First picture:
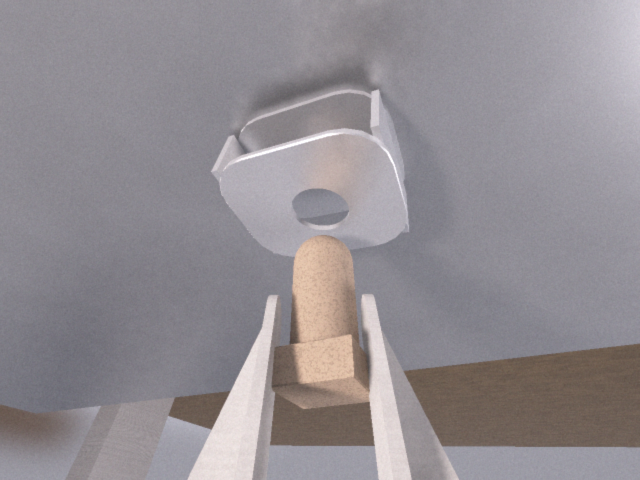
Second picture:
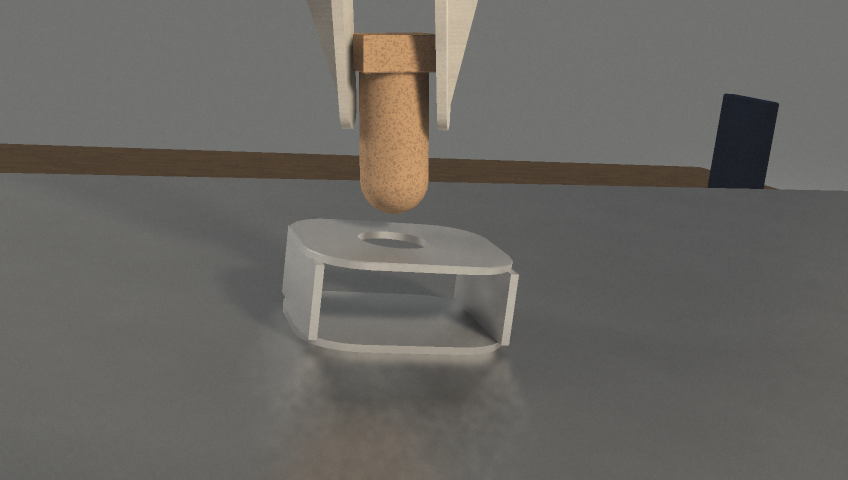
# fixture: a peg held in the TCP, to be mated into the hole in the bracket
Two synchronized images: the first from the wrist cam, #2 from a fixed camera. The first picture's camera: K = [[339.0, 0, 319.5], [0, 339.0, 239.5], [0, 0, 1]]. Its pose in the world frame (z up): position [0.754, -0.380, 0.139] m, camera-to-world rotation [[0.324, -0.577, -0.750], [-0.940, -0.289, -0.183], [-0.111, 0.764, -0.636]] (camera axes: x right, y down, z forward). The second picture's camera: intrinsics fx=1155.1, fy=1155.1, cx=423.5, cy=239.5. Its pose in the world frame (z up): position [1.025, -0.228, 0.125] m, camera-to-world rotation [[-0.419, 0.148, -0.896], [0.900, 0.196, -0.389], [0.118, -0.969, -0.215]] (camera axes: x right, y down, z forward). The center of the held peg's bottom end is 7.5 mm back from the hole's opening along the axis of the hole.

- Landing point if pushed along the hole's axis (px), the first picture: [324, 229]
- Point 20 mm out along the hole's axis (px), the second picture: [399, 186]
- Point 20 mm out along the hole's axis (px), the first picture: [314, 245]
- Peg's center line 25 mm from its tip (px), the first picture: [323, 288]
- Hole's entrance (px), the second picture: [393, 239]

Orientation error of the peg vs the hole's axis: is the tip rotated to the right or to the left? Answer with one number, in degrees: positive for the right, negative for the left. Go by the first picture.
-7

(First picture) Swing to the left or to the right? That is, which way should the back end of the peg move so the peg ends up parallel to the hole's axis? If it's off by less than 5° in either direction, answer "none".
Left
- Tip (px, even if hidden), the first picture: [323, 242]

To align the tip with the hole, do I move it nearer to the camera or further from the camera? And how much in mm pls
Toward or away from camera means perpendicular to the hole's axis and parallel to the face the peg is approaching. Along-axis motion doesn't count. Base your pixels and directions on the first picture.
12.6 mm nearer

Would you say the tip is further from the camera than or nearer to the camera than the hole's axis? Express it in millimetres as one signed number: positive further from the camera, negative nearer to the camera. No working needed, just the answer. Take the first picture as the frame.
12.6
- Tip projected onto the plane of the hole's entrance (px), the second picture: [392, 232]
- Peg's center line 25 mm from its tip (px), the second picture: [394, 146]
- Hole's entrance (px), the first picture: [320, 210]
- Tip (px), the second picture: [394, 212]
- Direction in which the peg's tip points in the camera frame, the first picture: [-0.01, -0.77, 0.64]

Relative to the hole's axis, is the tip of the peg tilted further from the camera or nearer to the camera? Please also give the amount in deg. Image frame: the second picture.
1° nearer
